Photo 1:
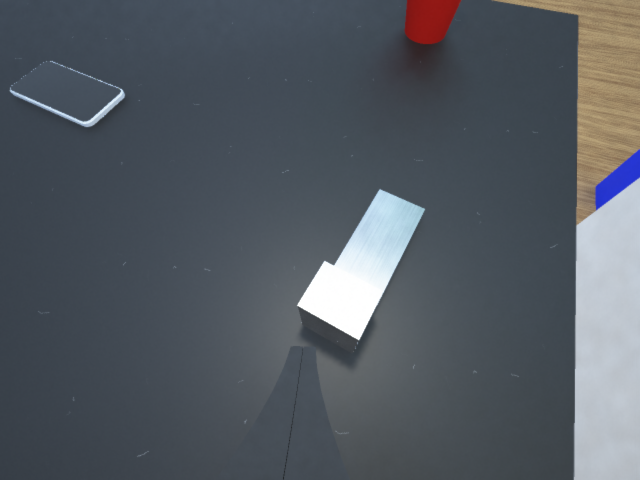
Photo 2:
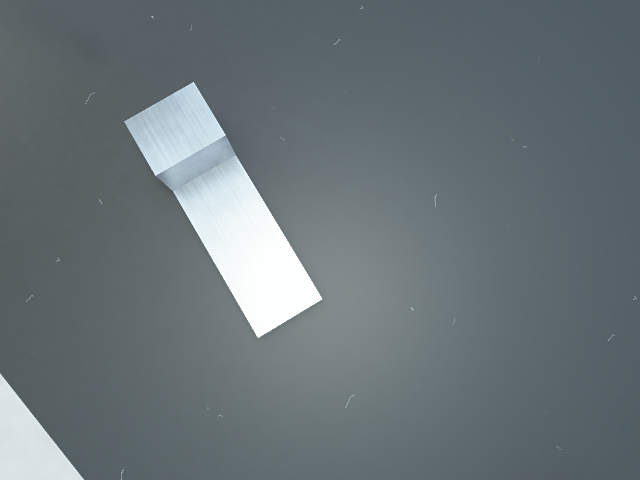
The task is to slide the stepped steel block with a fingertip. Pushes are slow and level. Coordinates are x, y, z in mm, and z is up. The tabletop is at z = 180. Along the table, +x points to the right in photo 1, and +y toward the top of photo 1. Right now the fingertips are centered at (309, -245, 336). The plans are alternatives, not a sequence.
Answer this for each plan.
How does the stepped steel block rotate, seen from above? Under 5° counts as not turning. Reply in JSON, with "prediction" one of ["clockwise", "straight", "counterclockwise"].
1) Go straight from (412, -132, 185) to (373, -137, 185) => {"prediction": "counterclockwise"}
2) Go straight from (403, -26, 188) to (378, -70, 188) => {"prediction": "straight"}
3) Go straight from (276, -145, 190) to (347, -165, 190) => {"prediction": "counterclockwise"}
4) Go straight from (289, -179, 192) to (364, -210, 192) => {"prediction": "counterclockwise"}
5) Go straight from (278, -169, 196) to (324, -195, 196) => {"prediction": "counterclockwise"}
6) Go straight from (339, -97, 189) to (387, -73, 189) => {"prediction": "clockwise"}
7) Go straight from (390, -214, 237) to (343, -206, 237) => {"prediction": "clockwise"}
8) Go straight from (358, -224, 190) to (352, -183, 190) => {"prediction": "clockwise"}
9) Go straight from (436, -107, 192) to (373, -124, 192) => {"prediction": "counterclockwise"}
